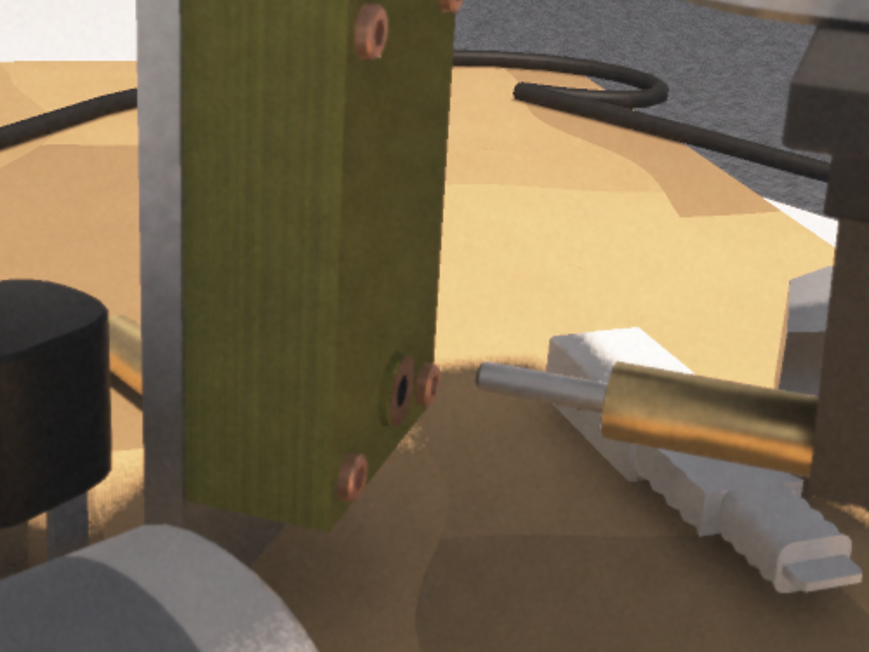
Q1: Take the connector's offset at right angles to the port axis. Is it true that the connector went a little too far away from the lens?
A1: No
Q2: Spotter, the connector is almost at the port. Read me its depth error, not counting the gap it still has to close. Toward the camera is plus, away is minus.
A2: +4.0 mm
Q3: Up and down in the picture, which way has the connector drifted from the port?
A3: Up
